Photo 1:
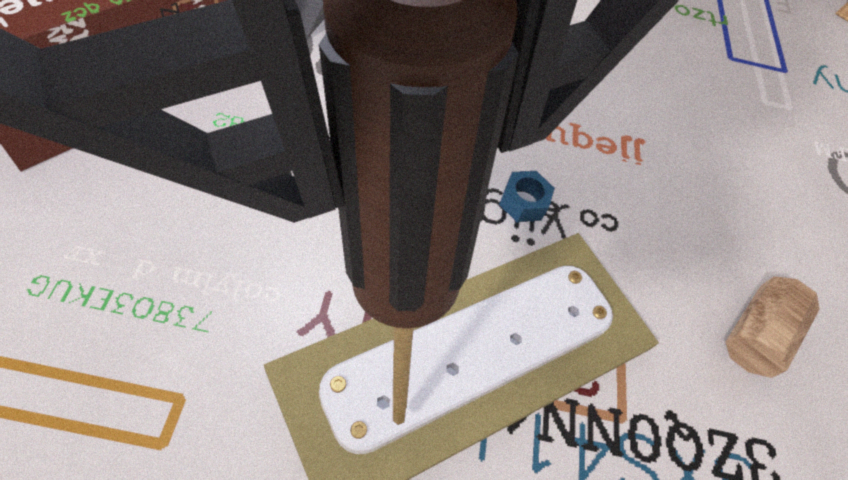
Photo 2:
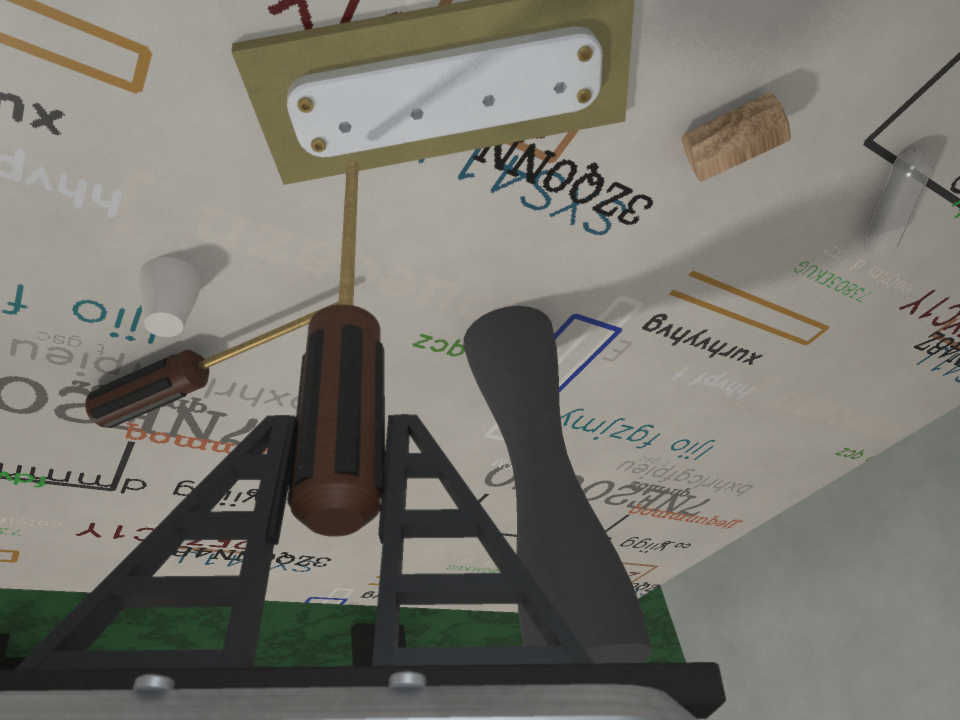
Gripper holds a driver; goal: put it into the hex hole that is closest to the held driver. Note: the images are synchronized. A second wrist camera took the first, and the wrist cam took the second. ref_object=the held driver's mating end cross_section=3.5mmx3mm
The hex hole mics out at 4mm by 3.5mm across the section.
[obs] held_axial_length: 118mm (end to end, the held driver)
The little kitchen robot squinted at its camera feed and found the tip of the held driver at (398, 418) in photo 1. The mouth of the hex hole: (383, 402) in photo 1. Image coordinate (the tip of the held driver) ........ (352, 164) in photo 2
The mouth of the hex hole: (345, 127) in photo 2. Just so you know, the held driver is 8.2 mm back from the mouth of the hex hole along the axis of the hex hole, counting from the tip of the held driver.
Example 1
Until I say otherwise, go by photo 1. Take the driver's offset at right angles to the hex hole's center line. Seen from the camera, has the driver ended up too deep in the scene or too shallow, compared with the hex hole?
Too shallow

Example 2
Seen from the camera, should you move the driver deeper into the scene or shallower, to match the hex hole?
Deeper

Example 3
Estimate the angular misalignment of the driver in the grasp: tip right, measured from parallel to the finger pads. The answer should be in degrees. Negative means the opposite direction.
-5

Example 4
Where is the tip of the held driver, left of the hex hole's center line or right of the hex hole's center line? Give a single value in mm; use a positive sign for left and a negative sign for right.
-5.1

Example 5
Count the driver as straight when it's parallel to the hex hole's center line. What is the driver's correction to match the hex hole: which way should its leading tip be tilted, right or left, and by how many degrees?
Left, 6 degrees

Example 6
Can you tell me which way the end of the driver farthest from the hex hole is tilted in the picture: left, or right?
Left

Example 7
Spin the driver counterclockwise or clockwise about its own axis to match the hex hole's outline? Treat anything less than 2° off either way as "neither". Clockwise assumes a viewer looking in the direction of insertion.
counterclockwise

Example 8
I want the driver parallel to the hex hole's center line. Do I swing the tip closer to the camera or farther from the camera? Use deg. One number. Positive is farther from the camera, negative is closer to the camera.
0

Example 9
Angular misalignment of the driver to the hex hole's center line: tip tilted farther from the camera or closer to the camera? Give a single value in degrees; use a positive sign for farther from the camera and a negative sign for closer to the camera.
0

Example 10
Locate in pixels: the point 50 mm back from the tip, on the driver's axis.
(403, 333)

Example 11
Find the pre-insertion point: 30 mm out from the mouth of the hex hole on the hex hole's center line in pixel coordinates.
(394, 363)

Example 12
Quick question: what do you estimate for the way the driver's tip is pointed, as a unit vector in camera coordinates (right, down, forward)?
[-0.05, 0.56, 0.83]

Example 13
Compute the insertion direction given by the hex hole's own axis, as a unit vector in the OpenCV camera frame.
[-0.14, 0.52, 0.84]

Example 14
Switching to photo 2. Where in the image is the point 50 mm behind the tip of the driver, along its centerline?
(347, 275)

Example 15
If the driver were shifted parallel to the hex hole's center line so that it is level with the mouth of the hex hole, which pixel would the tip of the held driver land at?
(351, 148)

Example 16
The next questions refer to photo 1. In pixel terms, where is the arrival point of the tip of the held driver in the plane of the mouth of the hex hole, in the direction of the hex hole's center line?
(395, 426)
